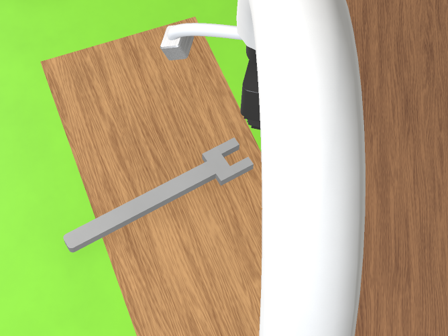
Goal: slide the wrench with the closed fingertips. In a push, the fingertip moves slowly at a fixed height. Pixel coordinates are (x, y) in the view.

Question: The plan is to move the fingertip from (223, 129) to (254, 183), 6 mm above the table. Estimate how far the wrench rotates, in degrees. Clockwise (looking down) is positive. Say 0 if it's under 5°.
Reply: 27
